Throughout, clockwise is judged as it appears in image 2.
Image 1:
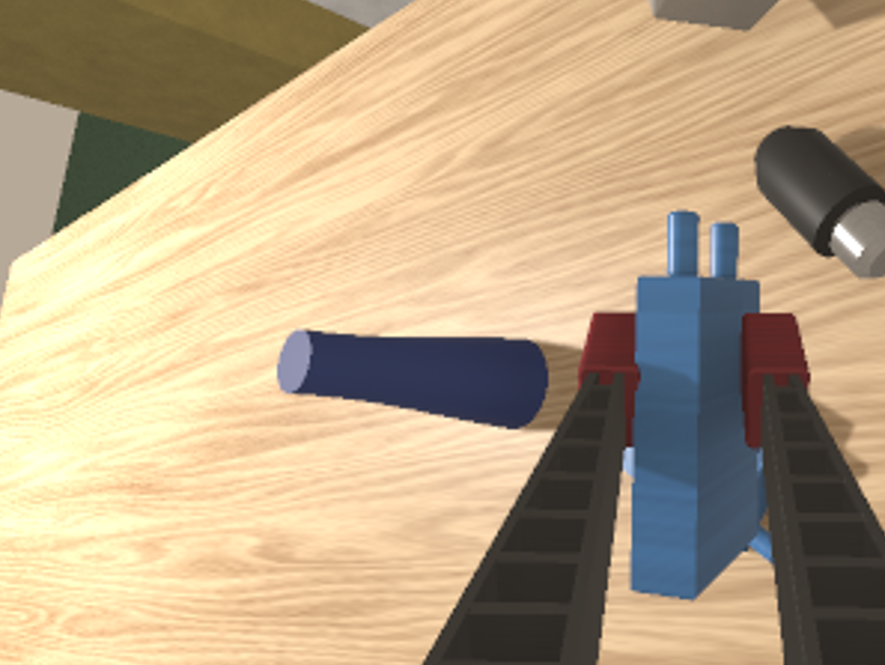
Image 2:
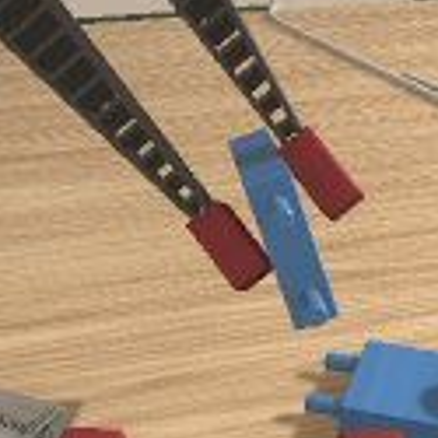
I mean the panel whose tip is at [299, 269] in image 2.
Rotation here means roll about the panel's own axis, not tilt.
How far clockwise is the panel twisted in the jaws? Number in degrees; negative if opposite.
19
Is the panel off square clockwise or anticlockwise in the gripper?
clockwise
